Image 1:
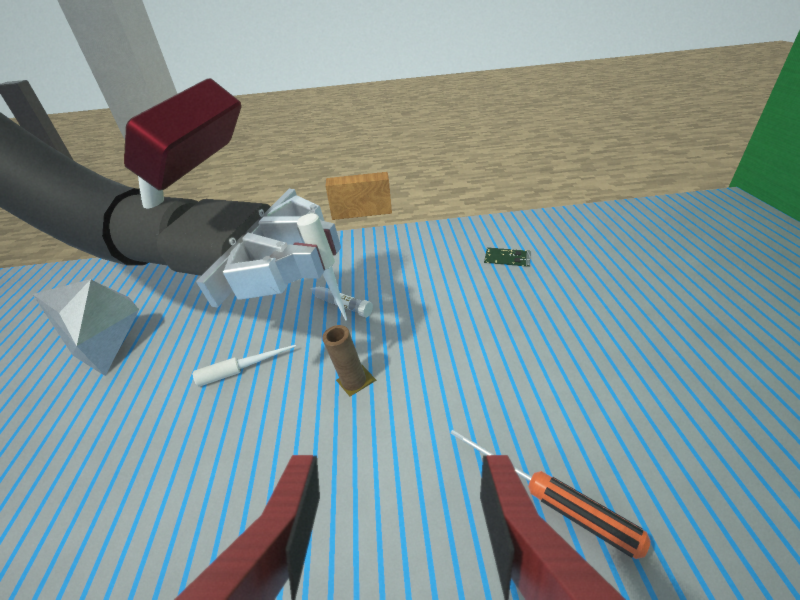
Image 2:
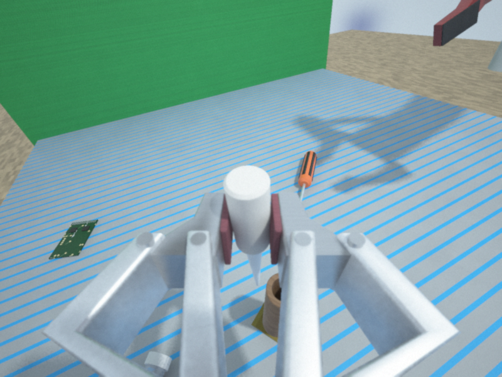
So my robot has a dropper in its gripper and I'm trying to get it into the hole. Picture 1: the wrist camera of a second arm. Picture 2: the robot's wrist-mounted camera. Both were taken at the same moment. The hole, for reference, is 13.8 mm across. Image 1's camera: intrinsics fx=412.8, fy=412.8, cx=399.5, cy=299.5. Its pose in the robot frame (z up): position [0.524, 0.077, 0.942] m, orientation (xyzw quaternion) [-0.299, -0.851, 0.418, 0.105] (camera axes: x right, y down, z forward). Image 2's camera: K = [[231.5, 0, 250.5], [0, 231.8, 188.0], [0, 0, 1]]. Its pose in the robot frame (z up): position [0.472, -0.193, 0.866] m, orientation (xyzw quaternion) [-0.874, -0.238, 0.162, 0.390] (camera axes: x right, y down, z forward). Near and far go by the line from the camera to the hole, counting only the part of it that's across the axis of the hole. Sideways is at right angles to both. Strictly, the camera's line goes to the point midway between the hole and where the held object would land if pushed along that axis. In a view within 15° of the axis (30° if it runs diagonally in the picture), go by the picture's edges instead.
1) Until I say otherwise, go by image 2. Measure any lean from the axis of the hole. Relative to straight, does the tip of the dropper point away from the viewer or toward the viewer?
away
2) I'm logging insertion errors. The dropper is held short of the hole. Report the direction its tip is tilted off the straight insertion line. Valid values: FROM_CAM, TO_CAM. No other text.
FROM_CAM
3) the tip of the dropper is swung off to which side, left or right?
right
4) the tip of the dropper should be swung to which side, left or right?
left
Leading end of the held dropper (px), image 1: (346, 319)
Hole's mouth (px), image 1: (335, 334)
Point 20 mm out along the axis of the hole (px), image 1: (327, 315)
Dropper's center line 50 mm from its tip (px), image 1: (325, 265)
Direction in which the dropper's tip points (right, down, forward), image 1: [0.21, 0.77, 0.61]
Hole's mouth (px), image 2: (283, 289)
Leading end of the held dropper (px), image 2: (257, 284)
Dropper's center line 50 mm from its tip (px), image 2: (252, 240)
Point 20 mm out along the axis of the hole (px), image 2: (287, 272)
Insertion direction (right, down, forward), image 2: [0.00, 0.72, 0.69]
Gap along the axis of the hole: 1.3 mm
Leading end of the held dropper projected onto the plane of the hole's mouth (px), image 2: (257, 285)
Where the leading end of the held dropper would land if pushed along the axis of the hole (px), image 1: (346, 320)
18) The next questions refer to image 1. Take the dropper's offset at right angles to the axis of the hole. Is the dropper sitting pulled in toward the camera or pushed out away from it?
Pushed out away from the camera, 9.9 mm.
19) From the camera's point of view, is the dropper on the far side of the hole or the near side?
The far side
